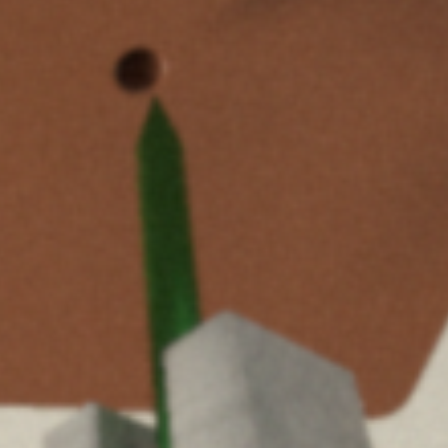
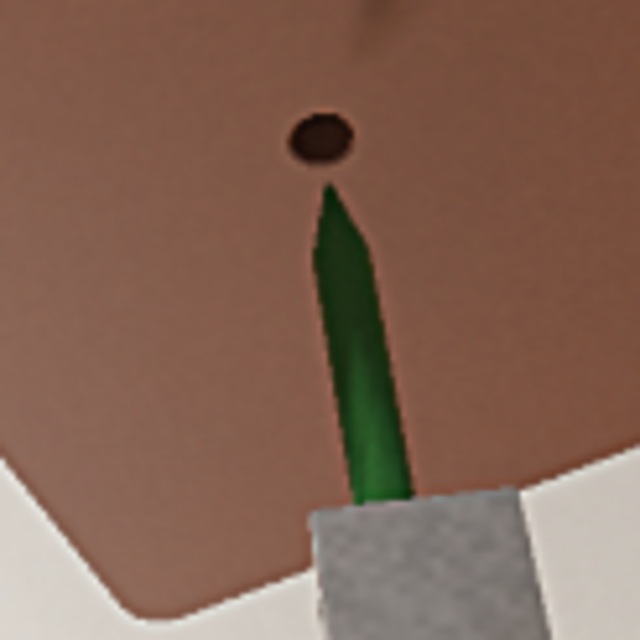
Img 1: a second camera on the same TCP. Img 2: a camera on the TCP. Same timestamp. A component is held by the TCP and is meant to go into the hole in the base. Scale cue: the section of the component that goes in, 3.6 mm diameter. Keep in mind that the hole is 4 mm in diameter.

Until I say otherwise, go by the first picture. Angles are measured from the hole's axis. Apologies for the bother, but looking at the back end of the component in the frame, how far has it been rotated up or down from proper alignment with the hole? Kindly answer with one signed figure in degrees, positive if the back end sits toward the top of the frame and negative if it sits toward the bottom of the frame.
-16°
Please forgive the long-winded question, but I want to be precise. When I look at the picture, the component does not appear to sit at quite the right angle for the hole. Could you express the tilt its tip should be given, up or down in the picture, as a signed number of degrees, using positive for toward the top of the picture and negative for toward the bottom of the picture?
-16°
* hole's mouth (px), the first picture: [139, 70]
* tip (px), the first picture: [155, 98]
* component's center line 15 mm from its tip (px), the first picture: [168, 249]
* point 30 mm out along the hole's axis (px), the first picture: [274, 283]
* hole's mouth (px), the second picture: [322, 139]
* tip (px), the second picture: [328, 185]
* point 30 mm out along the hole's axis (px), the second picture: [379, 441]
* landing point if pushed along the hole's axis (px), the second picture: [320, 141]
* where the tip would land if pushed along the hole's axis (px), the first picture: [137, 71]
